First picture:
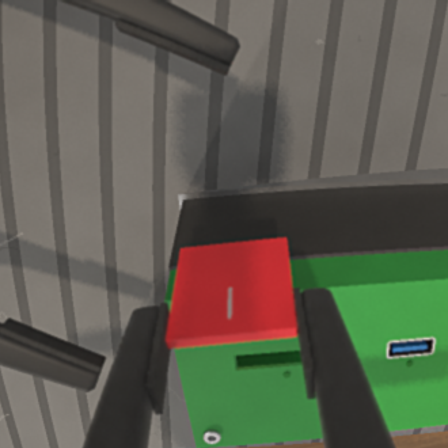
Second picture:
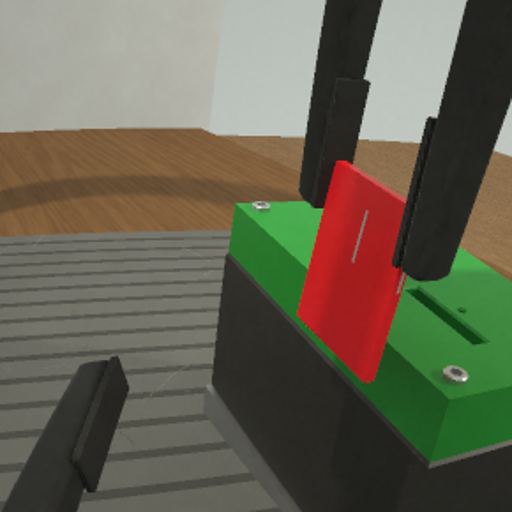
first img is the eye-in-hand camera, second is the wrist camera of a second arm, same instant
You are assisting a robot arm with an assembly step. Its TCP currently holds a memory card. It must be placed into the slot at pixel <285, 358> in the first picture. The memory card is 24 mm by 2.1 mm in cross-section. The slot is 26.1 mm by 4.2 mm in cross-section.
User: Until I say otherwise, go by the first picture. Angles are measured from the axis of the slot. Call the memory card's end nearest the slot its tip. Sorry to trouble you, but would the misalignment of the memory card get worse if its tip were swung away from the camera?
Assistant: No
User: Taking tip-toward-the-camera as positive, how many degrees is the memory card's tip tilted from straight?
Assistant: 3.5 degrees
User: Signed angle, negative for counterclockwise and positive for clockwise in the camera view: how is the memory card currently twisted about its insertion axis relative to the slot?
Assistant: -1.8°
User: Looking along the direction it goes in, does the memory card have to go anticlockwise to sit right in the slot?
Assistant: No
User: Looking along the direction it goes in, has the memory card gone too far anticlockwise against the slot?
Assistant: Yes
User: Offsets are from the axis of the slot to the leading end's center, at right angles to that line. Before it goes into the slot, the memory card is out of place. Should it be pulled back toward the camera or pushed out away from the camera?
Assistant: Pushed out
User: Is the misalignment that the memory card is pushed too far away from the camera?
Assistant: No
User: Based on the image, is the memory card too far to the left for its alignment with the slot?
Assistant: Yes
